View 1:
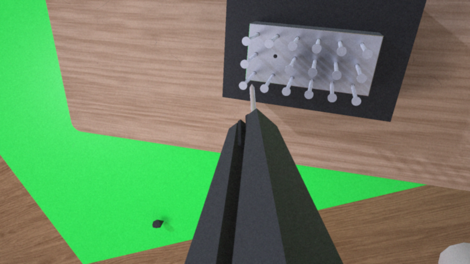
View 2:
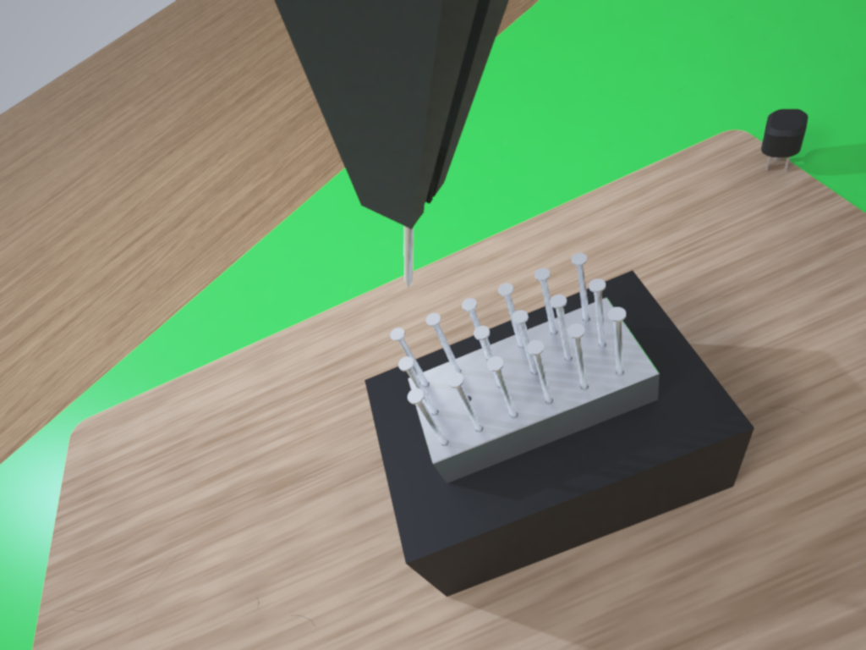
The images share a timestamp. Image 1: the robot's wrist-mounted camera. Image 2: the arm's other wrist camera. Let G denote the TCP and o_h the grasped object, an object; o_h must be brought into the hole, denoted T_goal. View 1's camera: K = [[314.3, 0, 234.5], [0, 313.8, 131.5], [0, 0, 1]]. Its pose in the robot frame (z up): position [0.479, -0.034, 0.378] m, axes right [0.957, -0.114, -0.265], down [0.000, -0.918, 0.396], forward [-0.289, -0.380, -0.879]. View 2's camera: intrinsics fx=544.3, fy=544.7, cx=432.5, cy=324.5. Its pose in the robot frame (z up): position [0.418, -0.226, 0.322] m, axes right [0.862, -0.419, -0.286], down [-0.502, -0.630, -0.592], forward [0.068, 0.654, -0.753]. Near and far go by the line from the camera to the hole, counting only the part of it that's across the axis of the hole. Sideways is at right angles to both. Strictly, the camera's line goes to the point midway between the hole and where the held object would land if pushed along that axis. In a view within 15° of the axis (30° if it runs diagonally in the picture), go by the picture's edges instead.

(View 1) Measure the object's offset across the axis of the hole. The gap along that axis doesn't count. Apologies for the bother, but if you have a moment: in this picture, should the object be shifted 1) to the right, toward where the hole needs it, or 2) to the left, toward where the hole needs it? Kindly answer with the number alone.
1

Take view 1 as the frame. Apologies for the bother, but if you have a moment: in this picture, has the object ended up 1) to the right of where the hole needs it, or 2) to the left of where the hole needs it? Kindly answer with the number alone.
2

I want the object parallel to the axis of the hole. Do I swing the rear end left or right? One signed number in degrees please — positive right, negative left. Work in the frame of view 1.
-14.6

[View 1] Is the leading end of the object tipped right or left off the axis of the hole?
left

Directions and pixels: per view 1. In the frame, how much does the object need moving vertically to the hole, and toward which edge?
2.1 mm, toward the top edge

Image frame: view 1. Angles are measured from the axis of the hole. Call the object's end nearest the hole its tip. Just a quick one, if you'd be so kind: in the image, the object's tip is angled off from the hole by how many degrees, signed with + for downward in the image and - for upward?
-14.8°

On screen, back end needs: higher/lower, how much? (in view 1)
Higher, 14.8°
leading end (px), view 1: [251, 84]
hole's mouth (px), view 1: [275, 56]
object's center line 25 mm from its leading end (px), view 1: [253, 106]
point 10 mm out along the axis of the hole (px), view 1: [273, 58]
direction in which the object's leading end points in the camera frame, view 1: [0.00, -0.63, 0.78]
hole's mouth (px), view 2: [468, 398]
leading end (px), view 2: [408, 286]
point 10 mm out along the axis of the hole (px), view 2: [463, 388]
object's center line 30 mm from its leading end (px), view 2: [408, 234]
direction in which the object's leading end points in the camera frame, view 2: [-0.04, 0.48, 0.87]
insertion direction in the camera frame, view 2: [0.29, 0.59, 0.75]
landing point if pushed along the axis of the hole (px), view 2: [466, 403]
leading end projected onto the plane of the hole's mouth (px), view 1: [273, 58]

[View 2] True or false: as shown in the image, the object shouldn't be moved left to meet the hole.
True

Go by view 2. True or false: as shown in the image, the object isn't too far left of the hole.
False

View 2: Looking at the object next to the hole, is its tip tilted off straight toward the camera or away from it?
Its tip is tilted off away from the camera.

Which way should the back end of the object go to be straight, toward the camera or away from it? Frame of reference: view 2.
Away from the camera, by 15.6°.
